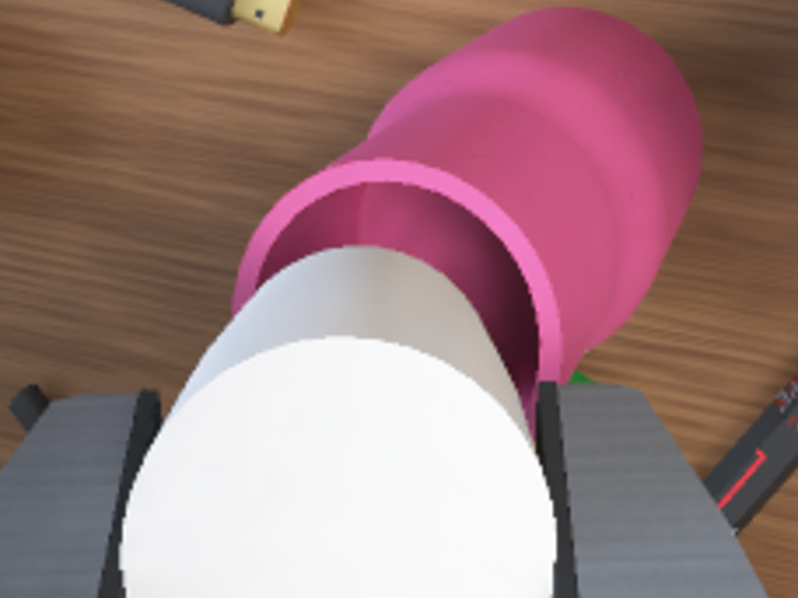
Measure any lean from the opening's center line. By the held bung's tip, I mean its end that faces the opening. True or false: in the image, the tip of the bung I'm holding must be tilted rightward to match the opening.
True
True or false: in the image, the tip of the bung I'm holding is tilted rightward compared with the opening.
False
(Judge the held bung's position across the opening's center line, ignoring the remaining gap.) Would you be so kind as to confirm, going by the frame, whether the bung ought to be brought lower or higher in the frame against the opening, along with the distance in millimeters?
Higher, 1 mm
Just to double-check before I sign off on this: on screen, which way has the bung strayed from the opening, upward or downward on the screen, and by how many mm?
Downward, 1 mm
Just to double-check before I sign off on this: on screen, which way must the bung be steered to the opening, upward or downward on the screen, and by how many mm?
Upward, 1 mm
